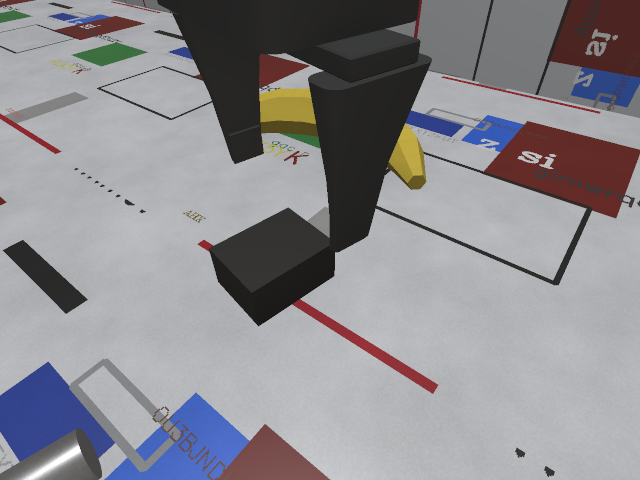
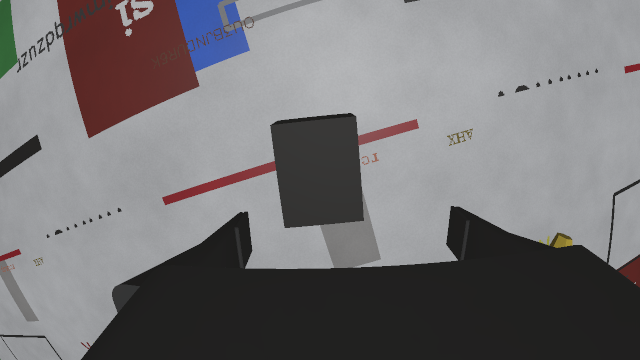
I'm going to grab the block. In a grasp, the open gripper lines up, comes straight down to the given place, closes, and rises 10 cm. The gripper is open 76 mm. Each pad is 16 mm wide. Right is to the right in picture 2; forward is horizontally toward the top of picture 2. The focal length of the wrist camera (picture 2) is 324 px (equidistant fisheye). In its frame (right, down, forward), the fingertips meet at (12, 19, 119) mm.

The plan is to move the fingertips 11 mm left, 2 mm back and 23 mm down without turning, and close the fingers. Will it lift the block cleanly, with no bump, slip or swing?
Yes.
